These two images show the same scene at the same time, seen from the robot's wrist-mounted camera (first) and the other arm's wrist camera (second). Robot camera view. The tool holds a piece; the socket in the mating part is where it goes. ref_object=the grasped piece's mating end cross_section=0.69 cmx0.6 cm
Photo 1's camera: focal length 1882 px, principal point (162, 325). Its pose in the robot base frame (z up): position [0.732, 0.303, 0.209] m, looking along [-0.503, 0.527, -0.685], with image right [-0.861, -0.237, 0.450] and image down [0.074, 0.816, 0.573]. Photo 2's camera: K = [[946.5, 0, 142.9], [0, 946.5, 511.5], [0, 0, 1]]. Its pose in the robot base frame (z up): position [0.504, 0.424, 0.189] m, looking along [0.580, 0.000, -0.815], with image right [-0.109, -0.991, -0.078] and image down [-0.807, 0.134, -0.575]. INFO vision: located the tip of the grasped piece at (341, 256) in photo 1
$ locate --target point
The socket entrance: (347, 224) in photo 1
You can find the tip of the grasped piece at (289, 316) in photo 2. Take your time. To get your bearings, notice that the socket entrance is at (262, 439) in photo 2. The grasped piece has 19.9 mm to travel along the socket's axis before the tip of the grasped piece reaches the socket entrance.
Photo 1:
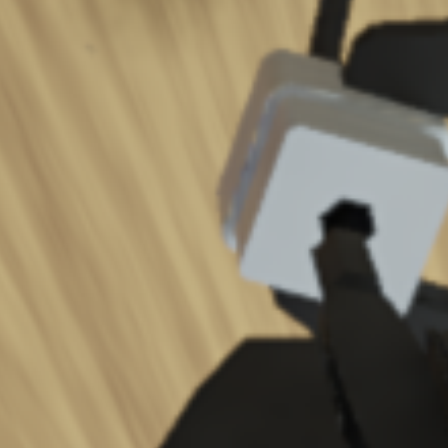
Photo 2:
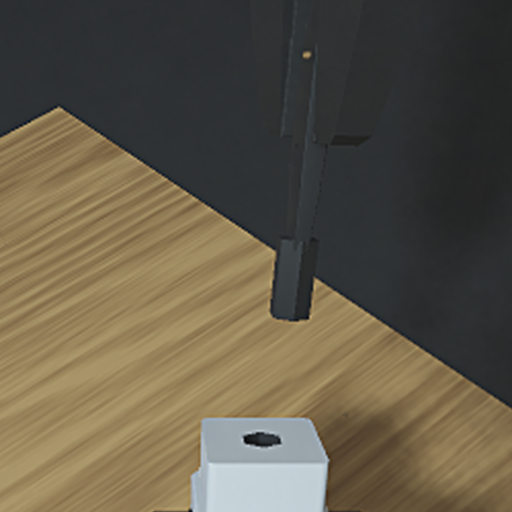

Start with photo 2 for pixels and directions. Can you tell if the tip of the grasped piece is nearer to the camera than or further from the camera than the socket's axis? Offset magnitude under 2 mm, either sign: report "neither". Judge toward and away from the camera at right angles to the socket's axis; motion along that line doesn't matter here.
further
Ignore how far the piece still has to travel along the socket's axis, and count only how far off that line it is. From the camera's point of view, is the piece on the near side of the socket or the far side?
The far side.
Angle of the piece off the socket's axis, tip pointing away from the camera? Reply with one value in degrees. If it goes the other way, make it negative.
-2
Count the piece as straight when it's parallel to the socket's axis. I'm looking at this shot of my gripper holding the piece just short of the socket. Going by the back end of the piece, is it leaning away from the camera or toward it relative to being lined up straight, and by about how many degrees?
Away from the camera, 2°
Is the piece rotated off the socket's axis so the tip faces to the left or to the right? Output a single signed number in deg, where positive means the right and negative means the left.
-3
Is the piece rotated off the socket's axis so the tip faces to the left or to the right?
left
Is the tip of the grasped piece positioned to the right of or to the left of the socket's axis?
right
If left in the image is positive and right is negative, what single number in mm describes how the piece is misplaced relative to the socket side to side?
-3.1 mm
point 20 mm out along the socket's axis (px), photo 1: (369, 299)
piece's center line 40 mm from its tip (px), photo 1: (391, 424)
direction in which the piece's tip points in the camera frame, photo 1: [-0.02, -0.39, 0.92]
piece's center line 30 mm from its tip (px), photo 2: (312, 119)
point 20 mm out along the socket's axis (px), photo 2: (269, 323)
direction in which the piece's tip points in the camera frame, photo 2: [-0.05, 0.90, 0.43]
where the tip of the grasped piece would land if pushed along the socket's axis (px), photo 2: (281, 429)
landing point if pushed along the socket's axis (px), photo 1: (321, 184)
